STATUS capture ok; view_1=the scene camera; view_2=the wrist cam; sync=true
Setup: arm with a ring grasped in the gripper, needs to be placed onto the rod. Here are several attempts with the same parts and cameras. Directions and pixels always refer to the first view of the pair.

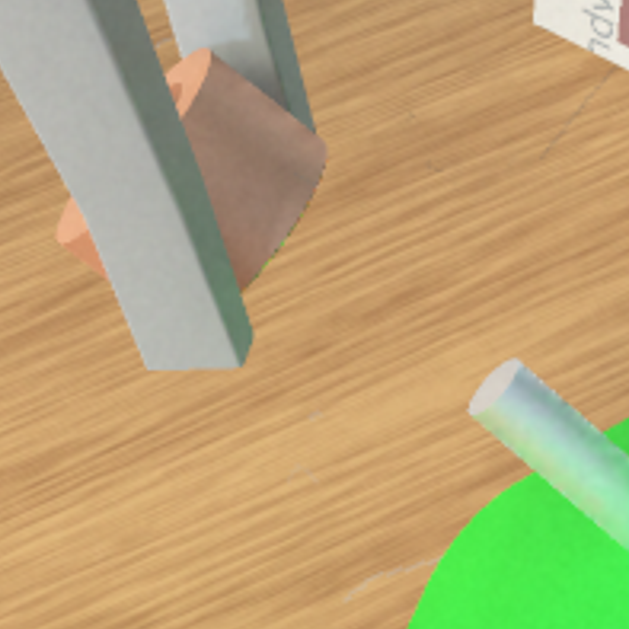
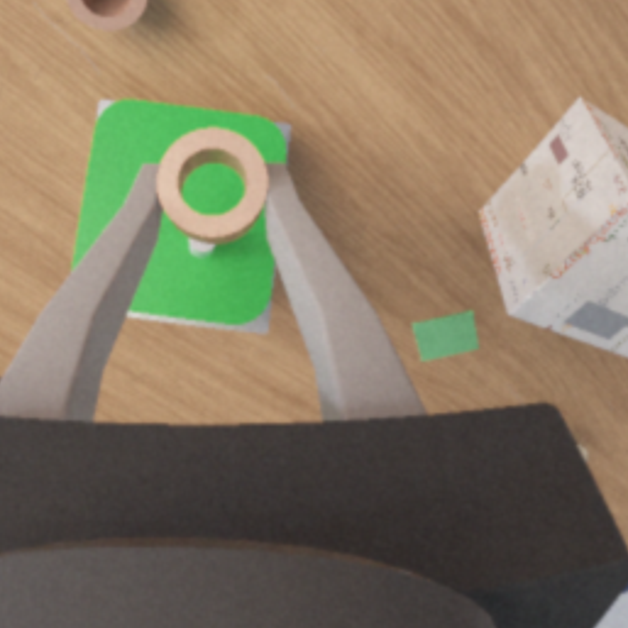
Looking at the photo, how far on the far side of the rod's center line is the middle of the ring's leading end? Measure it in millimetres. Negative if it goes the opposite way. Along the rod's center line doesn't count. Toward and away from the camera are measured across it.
7.2
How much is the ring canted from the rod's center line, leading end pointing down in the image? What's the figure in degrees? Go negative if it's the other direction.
-2.8
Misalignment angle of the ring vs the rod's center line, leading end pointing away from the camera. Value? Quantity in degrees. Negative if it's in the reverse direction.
2.3

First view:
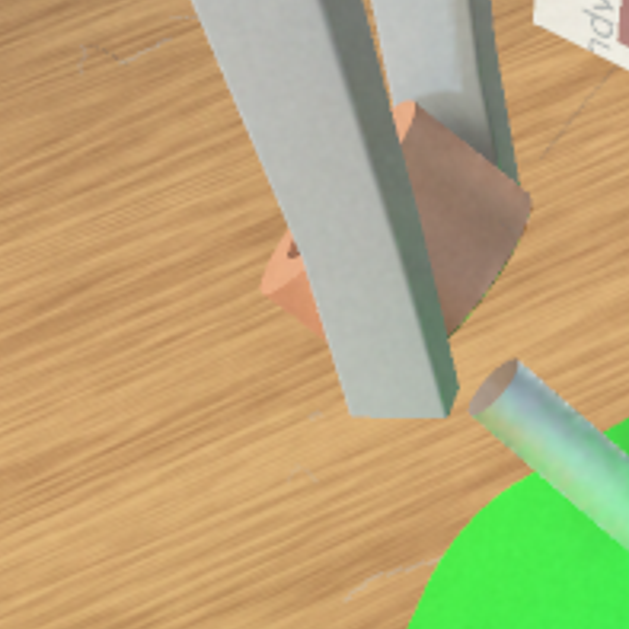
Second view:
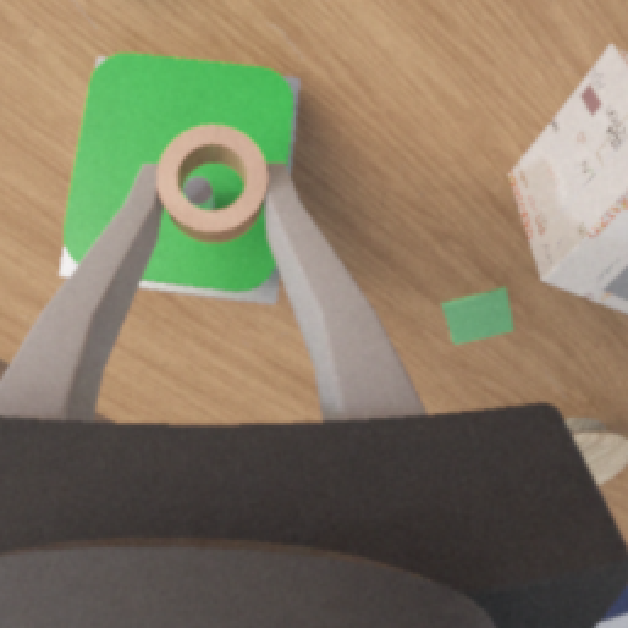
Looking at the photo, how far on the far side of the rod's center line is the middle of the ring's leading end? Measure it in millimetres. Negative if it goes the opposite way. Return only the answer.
2.0
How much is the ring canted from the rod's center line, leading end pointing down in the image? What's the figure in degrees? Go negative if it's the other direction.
-3.0
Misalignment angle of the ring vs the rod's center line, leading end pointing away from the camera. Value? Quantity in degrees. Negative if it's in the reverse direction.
-2.1

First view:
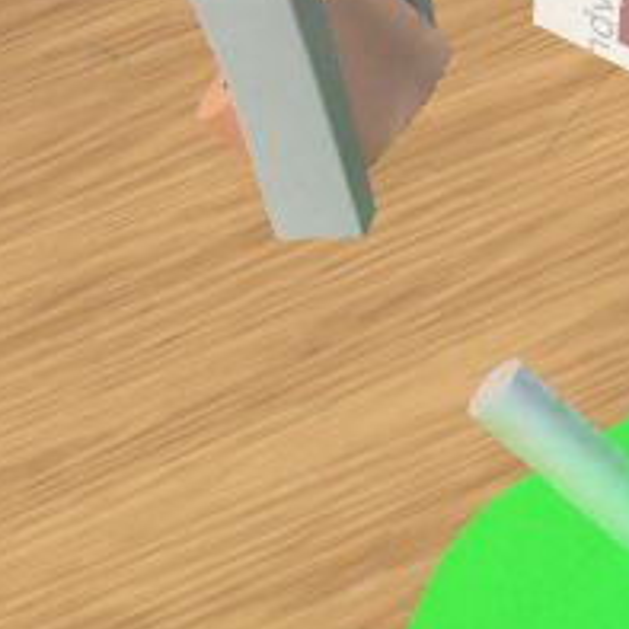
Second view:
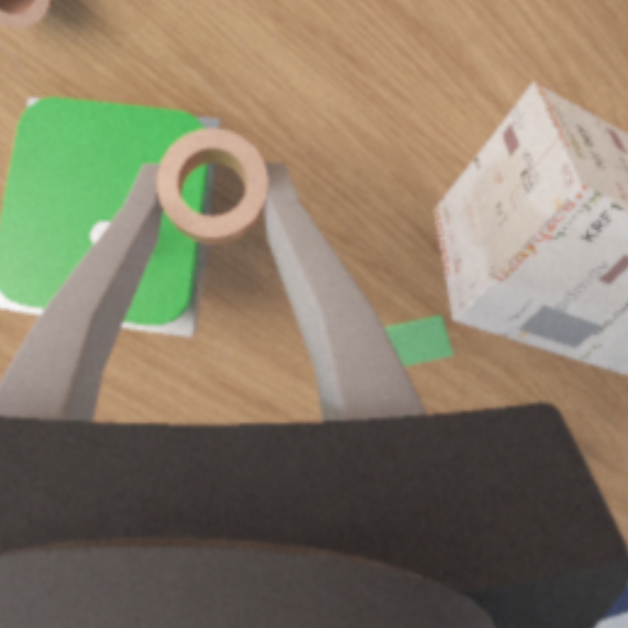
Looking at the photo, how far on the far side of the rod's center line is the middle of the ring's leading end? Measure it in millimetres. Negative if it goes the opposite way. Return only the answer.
31.8
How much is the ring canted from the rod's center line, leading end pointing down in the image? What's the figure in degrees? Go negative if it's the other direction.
0.0
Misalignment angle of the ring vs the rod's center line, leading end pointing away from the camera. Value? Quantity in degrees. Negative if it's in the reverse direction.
0.0

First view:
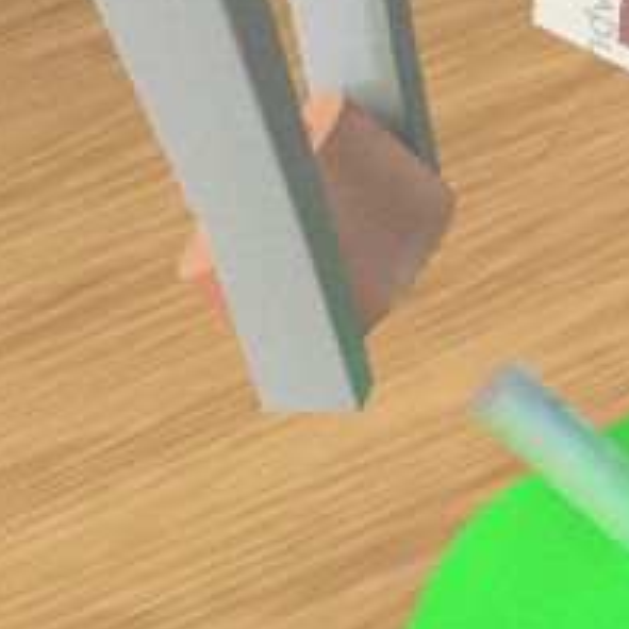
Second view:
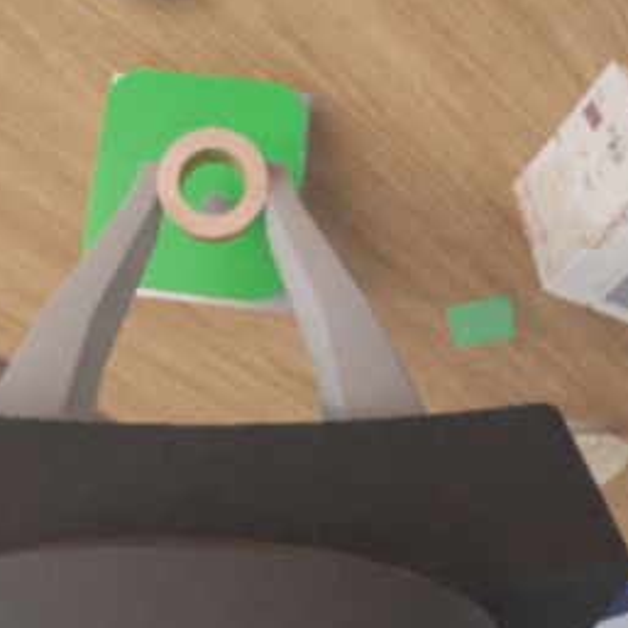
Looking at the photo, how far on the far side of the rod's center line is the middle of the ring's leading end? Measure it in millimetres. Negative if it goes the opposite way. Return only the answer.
0.0
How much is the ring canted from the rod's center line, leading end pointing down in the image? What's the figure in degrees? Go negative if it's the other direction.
0.0
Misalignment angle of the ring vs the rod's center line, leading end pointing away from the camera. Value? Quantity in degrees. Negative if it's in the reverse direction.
0.0

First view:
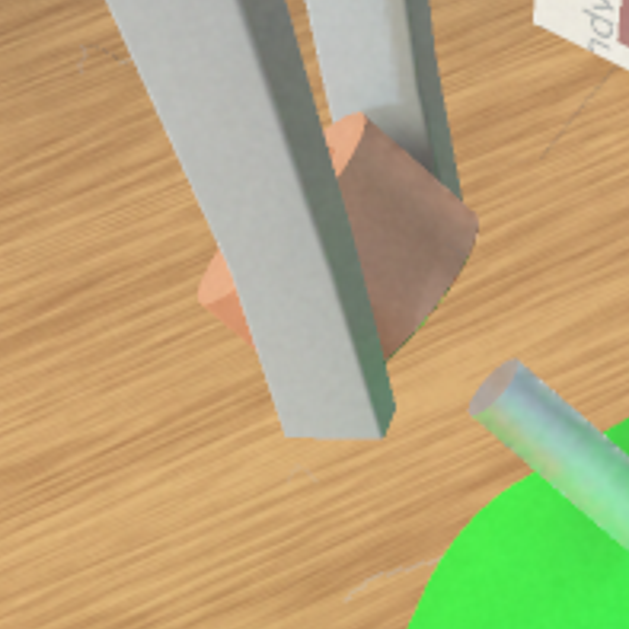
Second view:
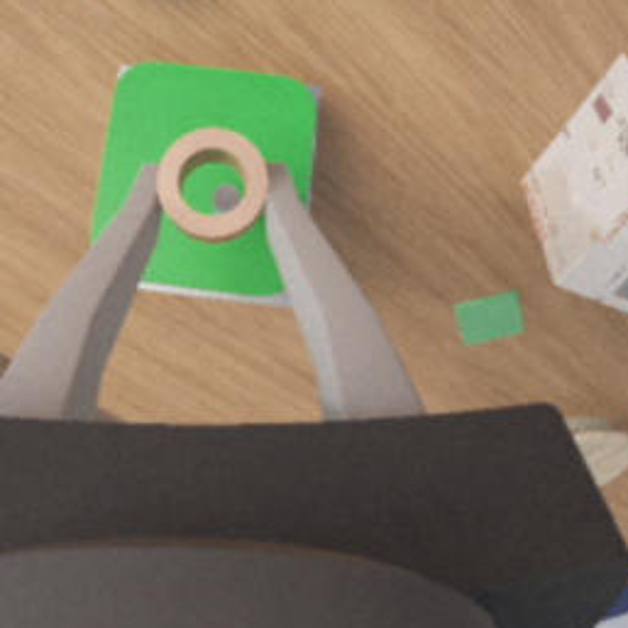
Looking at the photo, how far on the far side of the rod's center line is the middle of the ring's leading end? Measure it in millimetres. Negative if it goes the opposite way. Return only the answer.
-3.4
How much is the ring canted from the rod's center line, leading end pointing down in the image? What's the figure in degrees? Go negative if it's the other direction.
0.0
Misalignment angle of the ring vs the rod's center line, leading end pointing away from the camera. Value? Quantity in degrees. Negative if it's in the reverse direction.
0.0
